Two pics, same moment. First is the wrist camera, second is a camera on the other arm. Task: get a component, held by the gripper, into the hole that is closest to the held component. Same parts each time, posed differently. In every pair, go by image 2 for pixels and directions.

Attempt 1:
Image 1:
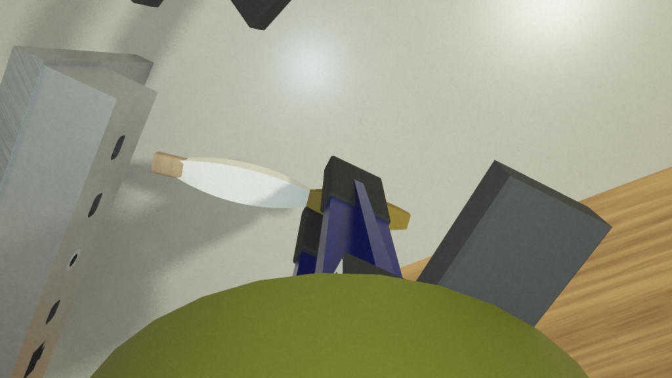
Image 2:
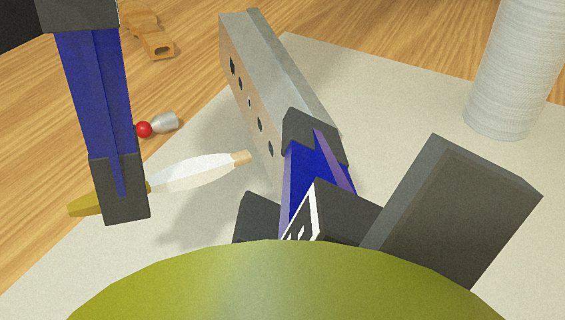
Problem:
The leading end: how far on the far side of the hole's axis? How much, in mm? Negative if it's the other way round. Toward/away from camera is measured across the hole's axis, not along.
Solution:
1.4

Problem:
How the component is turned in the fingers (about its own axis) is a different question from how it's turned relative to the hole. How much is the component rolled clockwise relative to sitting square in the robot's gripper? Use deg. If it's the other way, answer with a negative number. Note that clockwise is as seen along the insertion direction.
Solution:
6

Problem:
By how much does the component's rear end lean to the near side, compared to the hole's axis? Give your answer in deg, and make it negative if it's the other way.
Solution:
10

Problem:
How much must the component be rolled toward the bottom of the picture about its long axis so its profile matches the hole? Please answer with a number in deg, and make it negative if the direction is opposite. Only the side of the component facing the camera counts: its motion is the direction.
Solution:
2

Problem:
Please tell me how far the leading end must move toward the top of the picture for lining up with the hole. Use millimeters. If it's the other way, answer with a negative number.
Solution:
1.5

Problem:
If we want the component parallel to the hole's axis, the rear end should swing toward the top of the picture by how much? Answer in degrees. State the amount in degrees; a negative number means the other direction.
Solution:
7

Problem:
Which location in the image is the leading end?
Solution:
(248, 155)

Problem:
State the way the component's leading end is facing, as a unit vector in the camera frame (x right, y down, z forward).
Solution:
[0.86, -0.28, 0.43]

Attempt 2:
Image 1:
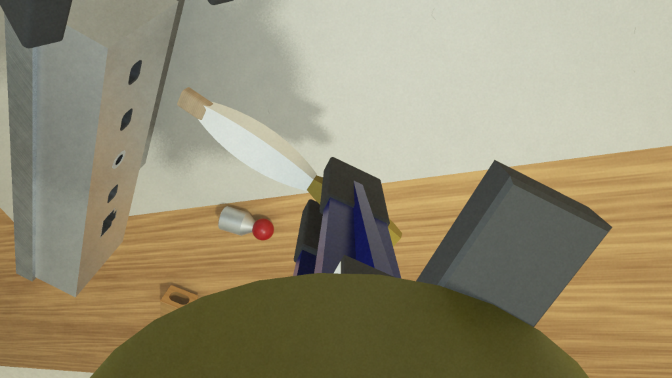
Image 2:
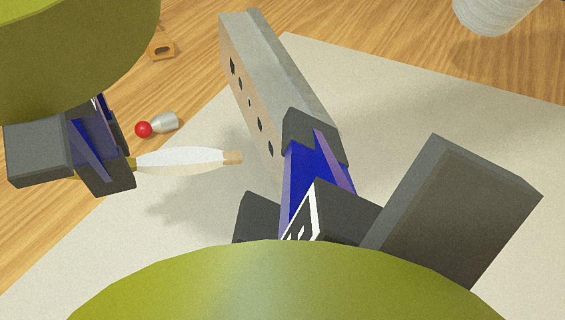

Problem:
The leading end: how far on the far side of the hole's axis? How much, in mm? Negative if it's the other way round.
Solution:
5.4

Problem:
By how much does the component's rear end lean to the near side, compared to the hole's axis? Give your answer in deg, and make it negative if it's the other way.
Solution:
3

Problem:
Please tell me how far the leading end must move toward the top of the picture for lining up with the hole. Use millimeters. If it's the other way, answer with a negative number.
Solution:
1.5

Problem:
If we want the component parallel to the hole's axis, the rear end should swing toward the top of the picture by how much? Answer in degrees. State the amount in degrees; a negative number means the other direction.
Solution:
-5

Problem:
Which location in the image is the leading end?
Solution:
(241, 156)

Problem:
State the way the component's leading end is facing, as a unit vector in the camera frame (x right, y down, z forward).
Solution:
[0.94, -0.07, 0.32]

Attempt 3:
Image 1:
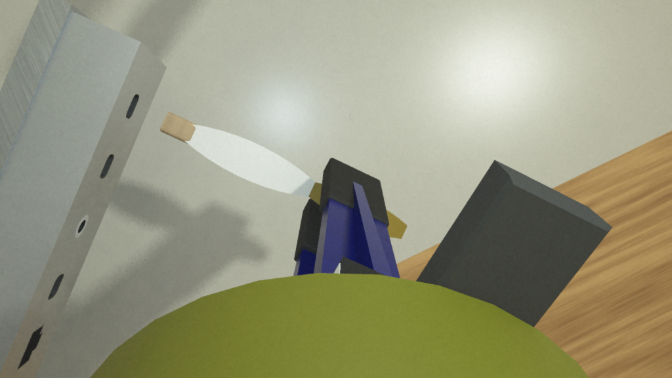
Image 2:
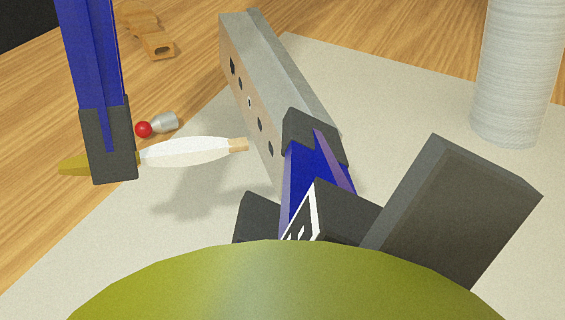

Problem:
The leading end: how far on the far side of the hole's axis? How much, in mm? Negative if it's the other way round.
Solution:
-3.1

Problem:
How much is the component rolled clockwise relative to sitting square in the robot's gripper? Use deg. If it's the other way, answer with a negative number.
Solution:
20

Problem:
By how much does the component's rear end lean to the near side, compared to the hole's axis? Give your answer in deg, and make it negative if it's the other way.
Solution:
-2

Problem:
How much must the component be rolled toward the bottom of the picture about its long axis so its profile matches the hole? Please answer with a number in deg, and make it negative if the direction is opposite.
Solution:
0

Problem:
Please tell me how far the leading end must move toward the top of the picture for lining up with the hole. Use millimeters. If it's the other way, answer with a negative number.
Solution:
-4.3

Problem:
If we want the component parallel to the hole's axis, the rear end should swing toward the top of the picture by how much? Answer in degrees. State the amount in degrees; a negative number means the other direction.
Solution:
-1

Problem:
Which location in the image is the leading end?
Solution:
(247, 143)

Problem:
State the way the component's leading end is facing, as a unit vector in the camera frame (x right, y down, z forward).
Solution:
[0.96, -0.14, 0.25]

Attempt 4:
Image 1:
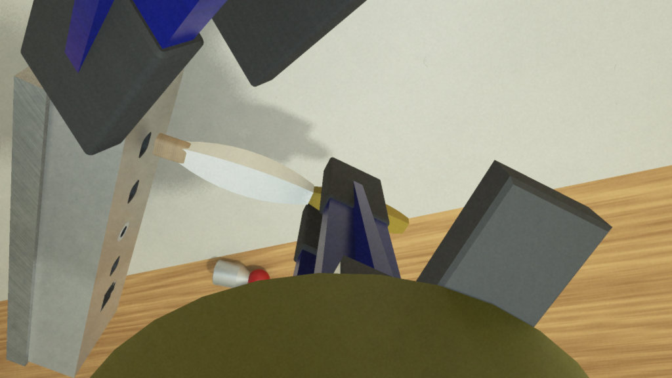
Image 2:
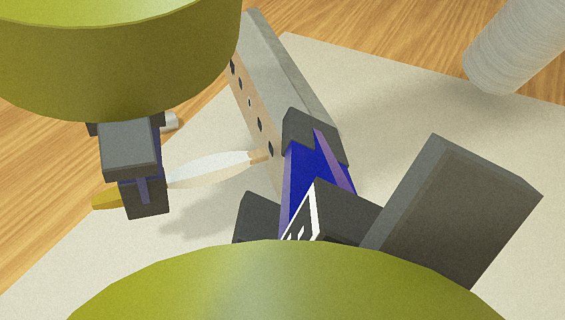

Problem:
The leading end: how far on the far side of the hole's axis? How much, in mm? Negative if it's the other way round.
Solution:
0.6

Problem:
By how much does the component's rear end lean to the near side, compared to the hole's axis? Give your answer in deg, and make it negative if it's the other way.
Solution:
-2

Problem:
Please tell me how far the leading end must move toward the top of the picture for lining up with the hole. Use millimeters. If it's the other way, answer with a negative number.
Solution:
1.8

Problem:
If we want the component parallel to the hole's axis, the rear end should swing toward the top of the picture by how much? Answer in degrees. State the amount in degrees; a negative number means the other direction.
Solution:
7

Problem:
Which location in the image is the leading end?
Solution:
(266, 153)

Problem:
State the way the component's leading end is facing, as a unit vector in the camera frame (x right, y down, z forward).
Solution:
[0.93, -0.28, 0.23]
